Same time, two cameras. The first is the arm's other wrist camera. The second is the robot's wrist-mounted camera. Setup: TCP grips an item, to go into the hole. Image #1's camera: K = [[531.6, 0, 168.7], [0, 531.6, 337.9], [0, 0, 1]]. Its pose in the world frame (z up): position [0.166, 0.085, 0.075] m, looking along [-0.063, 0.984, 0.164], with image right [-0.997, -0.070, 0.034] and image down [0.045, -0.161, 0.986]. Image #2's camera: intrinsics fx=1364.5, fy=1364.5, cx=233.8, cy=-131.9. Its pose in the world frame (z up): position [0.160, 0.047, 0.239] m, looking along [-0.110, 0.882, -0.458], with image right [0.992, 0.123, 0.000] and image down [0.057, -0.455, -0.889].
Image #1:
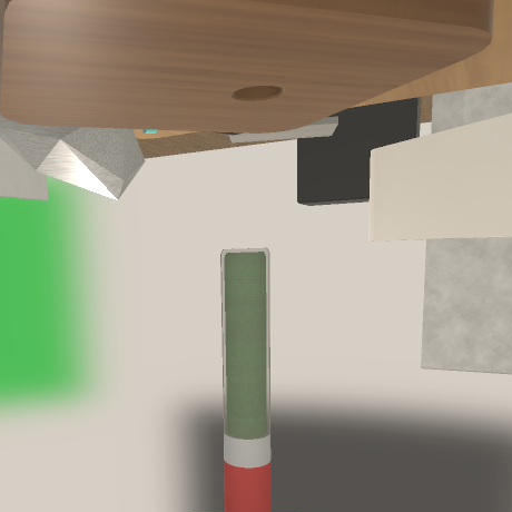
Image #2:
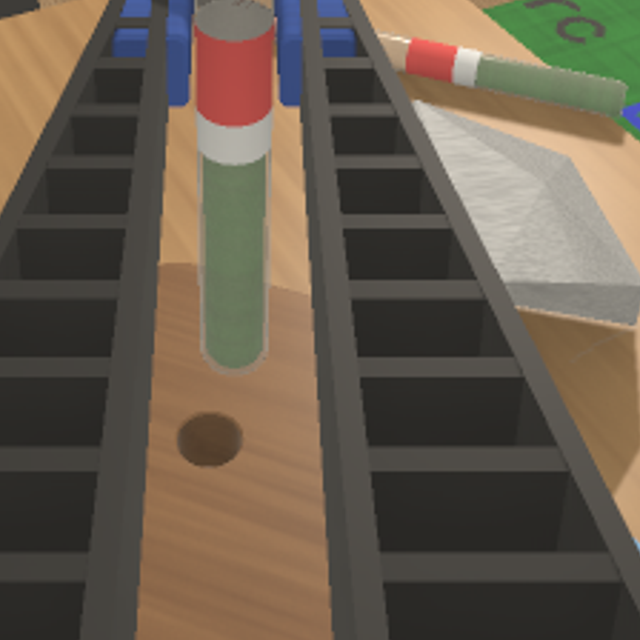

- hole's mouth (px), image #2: (209, 438)
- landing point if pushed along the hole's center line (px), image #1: (243, 76)
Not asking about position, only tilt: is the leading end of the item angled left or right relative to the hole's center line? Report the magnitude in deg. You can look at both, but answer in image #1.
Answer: 0 deg
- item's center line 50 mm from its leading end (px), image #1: (247, 468)
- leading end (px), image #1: (244, 248)
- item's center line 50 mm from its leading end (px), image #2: (234, 88)
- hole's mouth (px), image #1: (257, 93)
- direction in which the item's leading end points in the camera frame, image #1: [-0.03, -0.99, -0.16]
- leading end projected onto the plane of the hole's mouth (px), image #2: (234, 502)
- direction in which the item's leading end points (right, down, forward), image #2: [0.00, 0.89, 0.46]
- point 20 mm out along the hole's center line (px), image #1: (258, 184)
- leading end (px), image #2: (234, 351)
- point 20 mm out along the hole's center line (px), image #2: (208, 355)
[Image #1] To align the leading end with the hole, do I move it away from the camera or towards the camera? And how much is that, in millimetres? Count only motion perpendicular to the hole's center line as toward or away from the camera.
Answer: away, 13.2 mm
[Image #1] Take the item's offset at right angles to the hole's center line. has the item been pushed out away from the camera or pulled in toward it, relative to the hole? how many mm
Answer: pulled in toward the camera, 13.2 mm
